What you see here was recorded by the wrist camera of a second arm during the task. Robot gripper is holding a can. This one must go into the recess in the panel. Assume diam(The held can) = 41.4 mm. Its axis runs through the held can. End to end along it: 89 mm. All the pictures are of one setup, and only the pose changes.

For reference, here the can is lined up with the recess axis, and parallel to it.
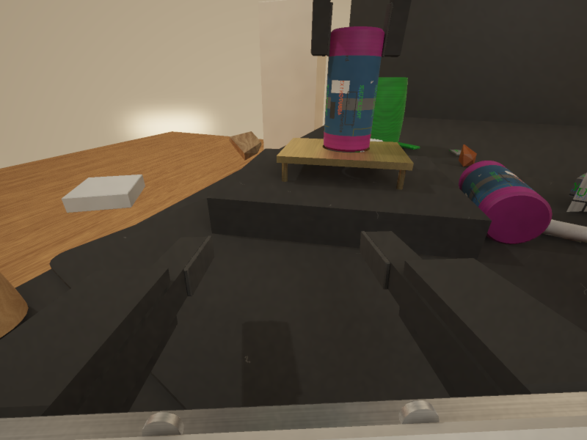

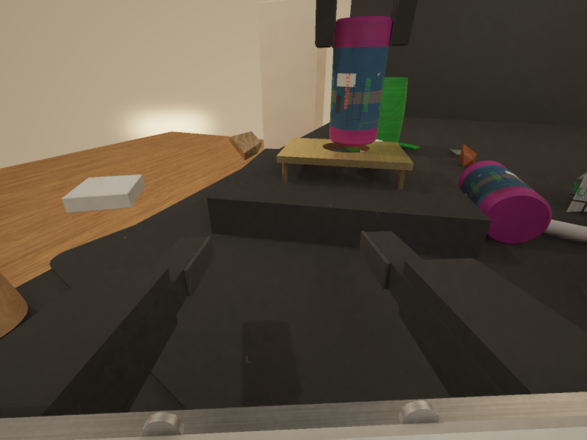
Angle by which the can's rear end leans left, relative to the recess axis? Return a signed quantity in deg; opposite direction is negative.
1

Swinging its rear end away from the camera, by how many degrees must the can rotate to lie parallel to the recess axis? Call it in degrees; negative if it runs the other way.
5

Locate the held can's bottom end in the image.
(352, 139)

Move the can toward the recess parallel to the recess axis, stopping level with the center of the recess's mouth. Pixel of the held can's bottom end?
(351, 147)

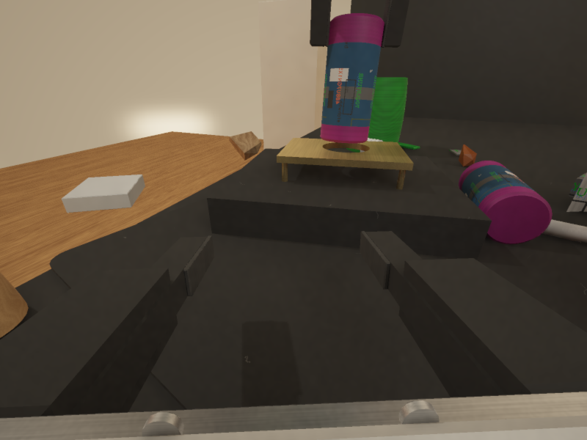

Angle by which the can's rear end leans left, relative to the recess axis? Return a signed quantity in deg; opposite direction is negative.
-1

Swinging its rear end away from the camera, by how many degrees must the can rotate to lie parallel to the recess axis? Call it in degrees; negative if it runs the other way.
-5

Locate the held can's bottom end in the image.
(343, 140)

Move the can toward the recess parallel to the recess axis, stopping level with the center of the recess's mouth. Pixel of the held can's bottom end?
(342, 148)

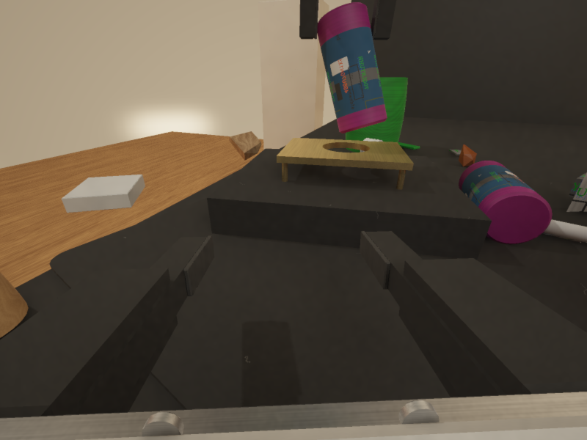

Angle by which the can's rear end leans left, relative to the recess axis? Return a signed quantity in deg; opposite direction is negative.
18

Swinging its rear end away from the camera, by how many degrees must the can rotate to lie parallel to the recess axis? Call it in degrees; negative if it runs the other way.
-9

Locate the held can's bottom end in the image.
(363, 127)

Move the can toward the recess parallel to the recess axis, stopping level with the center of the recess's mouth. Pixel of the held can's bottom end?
(360, 147)

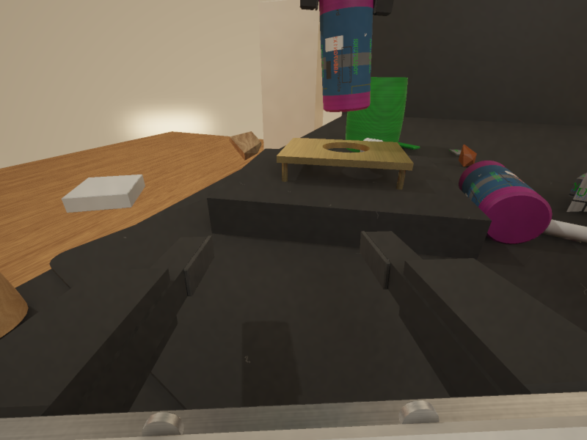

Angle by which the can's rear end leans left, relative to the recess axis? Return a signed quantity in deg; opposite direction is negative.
6

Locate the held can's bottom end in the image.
(346, 109)

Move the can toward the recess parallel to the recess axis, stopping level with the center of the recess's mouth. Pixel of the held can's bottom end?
(343, 144)

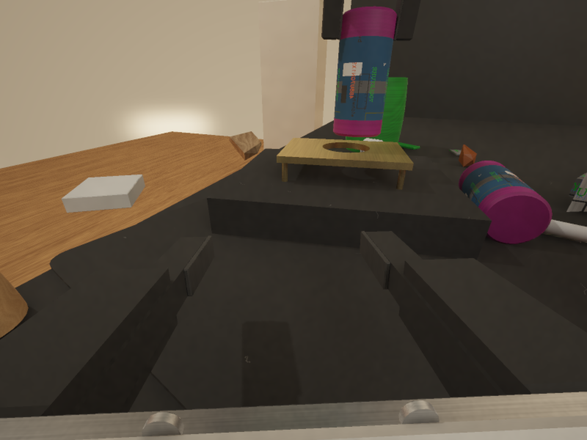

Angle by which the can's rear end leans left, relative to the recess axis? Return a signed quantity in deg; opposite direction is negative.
0

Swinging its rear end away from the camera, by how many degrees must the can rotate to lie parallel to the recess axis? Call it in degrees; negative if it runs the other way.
-3

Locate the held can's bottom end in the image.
(356, 134)

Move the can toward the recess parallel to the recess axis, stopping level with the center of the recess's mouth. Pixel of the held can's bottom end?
(354, 147)
